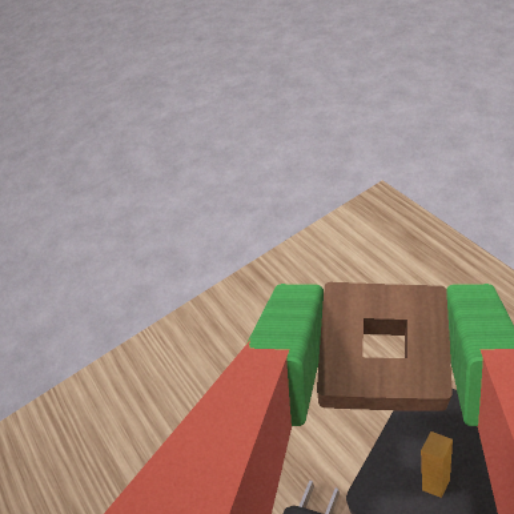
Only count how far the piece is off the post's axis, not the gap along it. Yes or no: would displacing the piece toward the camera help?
Yes
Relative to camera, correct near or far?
Near
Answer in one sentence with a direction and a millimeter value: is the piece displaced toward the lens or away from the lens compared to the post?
It is displaced 4.3 mm away from the lens.
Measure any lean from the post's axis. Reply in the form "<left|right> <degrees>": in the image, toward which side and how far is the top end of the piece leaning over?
right 6
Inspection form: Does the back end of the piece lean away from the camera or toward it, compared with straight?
The back end leans 8° toward the camera.
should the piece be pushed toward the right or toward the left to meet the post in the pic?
toward the right
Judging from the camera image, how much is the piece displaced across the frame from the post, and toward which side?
10.9 mm toward the left
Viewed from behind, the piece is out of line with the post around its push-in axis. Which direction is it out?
Counterclockwise
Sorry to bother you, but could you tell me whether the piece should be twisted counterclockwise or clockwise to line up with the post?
Clockwise
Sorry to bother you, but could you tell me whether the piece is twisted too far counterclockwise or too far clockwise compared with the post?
Counterclockwise
